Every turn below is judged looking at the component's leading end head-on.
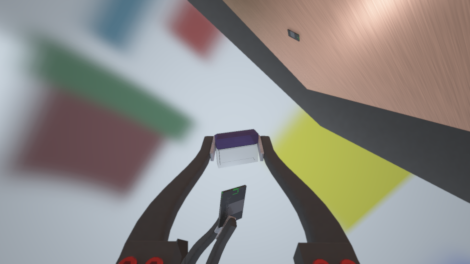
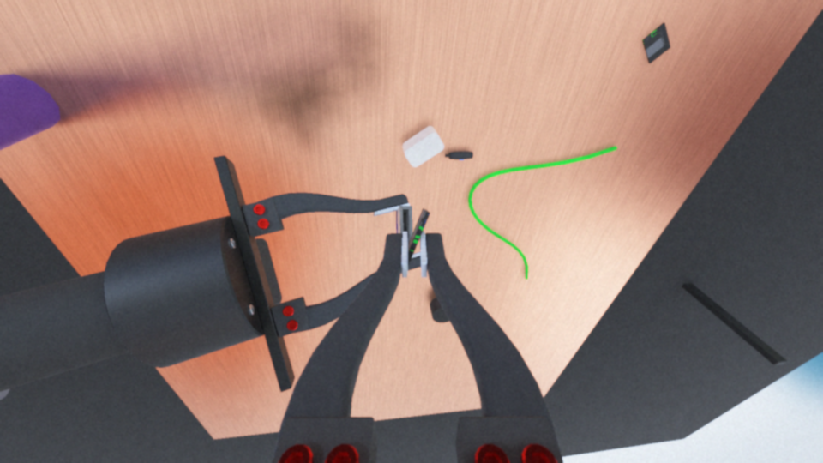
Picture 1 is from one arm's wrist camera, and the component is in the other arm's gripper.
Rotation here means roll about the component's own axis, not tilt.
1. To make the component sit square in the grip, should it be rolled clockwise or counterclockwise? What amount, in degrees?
clockwise, 23 deg
